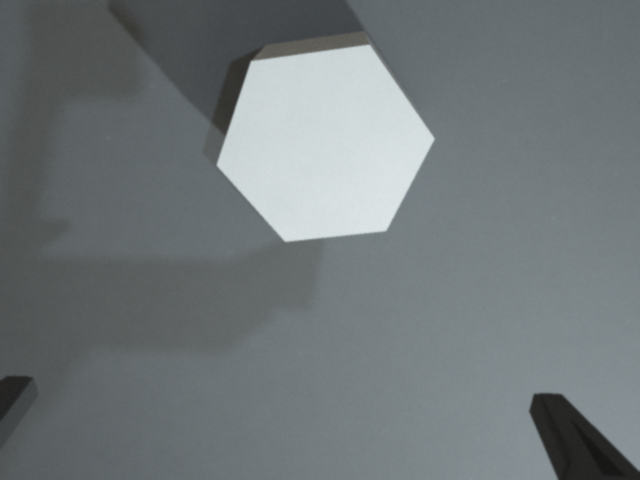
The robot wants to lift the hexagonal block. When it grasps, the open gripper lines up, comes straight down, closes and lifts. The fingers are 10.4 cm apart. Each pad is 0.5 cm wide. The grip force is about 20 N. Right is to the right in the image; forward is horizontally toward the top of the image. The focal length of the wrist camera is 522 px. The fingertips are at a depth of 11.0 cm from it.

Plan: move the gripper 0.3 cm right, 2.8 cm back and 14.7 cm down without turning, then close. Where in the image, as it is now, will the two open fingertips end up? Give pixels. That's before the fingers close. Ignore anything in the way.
[211, 214] and [426, 219]

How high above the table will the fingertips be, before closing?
1.1 cm

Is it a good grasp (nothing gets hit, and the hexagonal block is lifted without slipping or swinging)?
No

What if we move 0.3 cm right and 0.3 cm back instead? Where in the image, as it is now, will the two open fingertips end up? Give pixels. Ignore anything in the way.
[52, 396] and [540, 413]

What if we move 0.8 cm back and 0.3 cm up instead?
[38, 423] and [528, 440]
